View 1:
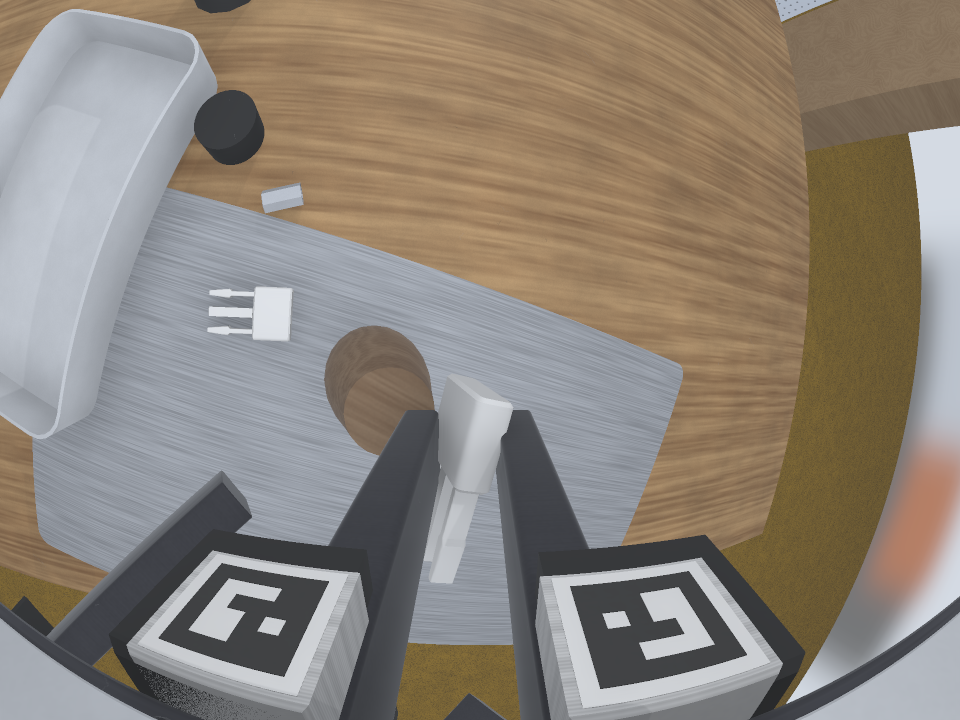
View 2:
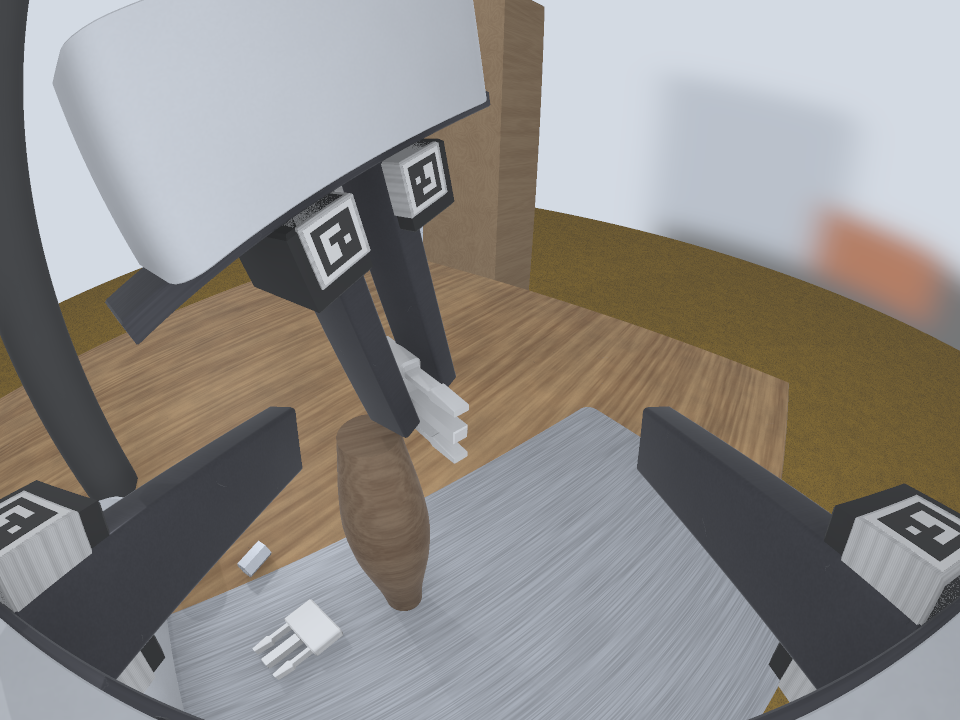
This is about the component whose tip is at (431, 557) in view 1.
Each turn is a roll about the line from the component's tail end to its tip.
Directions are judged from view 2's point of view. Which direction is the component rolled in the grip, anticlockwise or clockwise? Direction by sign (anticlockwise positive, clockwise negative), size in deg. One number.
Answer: -18
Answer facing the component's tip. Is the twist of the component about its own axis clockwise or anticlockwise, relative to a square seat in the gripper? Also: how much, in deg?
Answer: 18° clockwise
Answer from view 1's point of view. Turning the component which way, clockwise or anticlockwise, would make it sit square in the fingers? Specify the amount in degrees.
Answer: 18° clockwise
